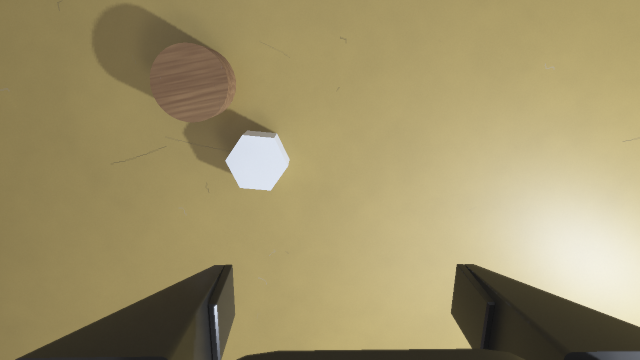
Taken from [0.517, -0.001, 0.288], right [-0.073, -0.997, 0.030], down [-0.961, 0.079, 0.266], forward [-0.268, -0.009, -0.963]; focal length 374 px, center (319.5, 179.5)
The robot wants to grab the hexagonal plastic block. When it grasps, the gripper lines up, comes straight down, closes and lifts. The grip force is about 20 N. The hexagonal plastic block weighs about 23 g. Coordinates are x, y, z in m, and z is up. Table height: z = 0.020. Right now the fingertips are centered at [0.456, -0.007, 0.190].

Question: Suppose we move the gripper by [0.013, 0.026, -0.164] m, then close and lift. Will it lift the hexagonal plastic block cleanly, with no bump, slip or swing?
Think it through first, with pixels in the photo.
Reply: Open fingertips: [239, 148] and [331, 149]
Their height above the table: 0.006 m
Way in: a finger hits the hexagonal plastic block at [235, 164].
Answer: No.

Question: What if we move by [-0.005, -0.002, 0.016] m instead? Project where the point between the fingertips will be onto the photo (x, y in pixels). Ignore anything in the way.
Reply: [360, 338]

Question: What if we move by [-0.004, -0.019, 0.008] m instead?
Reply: [414, 309]
